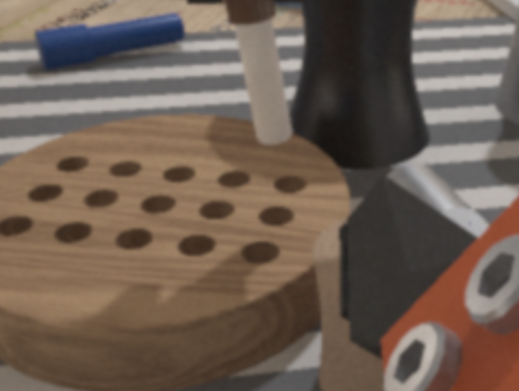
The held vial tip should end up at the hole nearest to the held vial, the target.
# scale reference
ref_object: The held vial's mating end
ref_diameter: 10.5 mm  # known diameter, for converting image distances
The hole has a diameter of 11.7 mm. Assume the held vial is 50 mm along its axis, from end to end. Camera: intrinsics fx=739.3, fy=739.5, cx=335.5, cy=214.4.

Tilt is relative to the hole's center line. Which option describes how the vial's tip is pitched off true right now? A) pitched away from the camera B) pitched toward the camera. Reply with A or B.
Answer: B

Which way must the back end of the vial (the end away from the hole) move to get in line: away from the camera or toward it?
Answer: Toward it

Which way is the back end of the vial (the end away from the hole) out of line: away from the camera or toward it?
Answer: Away from the camera

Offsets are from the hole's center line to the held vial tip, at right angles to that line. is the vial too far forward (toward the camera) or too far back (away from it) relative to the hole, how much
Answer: too far forward, 3.2 mm

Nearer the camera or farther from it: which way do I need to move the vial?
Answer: Farther from it.

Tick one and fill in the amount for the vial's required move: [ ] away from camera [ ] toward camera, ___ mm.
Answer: Away from camera, 3.2 mm

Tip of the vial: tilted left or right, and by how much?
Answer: Right by 7°

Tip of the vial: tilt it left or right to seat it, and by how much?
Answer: Left by 7°
